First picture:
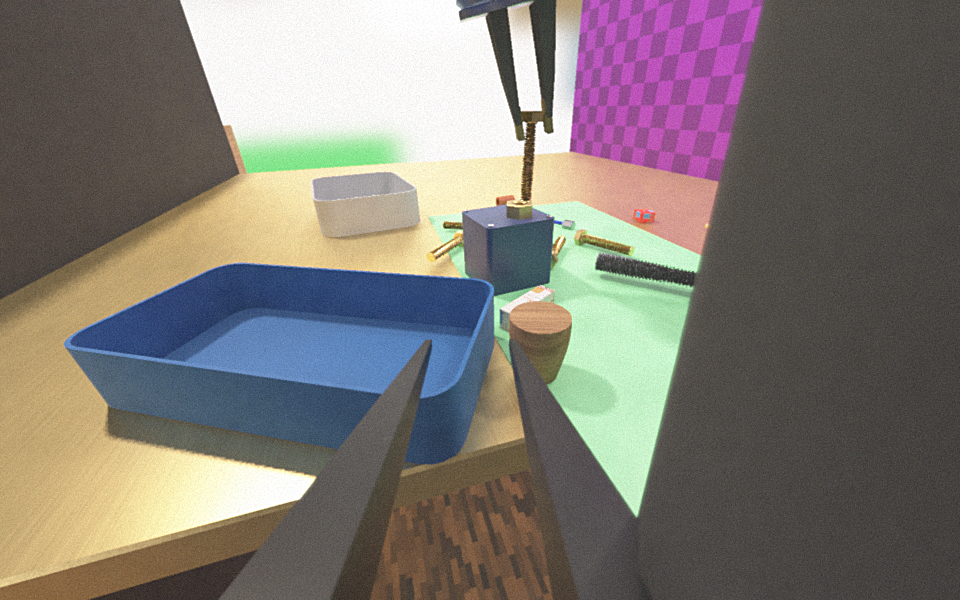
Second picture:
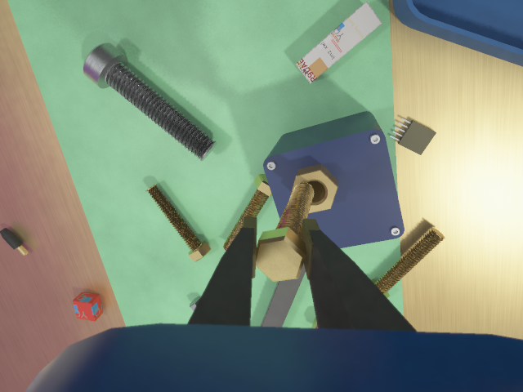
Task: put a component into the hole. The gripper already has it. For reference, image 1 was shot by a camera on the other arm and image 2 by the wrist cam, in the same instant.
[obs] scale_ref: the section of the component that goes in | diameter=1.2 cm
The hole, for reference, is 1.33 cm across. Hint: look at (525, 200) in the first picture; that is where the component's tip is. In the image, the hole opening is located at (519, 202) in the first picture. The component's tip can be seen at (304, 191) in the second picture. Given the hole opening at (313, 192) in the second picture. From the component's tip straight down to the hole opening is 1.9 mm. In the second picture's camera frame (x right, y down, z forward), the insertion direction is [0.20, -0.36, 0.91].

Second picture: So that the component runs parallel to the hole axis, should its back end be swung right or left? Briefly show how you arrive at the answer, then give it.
Tip at (304, 191)
50 mm back along its center line: (289, 231)
If it were straight, that would be at (294, 231)
The difference has a component of 4.7 px left
At about 2.28 px/mm, that's 4.7 / 2.28 = 2.1 mm
Its back end leans asin(2.1 / 50) = 2° that way, so its tip points right
=> right
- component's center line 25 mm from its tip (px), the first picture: (527, 173)
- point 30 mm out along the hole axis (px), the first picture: (520, 169)
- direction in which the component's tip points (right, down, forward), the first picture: [-0.01, 0.88, 0.48]
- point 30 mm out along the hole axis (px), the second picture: (309, 213)
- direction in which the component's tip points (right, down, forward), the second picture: [0.24, -0.36, 0.90]
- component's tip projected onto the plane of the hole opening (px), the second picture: (304, 190)
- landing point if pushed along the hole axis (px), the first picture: (525, 202)
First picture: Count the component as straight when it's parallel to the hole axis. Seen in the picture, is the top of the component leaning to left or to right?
right
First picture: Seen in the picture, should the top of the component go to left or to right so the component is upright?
left
